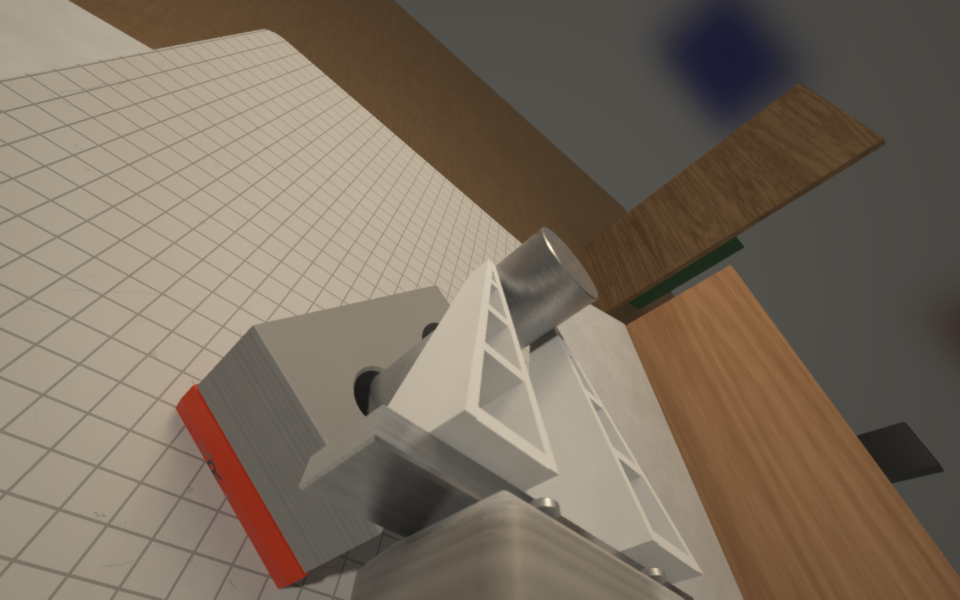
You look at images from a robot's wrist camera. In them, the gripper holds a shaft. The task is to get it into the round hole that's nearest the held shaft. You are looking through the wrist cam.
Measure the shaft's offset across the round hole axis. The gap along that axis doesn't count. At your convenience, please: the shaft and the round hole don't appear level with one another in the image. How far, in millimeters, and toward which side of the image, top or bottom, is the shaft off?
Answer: Toward the bottom, 2.1 mm
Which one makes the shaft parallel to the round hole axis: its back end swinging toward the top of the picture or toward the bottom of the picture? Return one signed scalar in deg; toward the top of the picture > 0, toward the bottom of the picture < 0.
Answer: 0
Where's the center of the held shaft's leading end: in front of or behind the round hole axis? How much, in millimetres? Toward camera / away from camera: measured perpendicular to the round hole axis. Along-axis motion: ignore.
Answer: 2.0 mm behind
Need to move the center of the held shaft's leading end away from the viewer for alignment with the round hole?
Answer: no
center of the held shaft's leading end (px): x=387, y=397
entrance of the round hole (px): x=382, y=395
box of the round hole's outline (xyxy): [355, 368, 405, 424]
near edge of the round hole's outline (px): x=363, y=409
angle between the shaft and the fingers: 90 deg
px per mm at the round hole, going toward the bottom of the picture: 2.2
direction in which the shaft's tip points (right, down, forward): [-0.72, 0.56, 0.40]
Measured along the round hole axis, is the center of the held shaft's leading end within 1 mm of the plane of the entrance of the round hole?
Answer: yes
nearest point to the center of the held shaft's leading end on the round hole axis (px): x=382, y=395
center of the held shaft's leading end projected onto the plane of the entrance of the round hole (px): x=387, y=397
